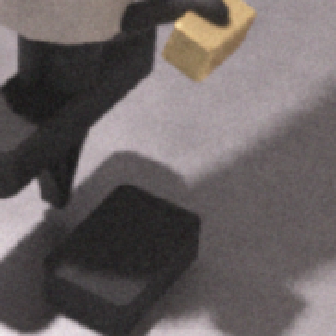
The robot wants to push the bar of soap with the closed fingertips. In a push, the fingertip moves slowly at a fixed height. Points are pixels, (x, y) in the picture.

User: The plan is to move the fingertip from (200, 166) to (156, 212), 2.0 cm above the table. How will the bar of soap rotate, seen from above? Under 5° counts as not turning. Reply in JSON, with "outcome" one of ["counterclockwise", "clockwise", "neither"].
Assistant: {"outcome": "neither"}
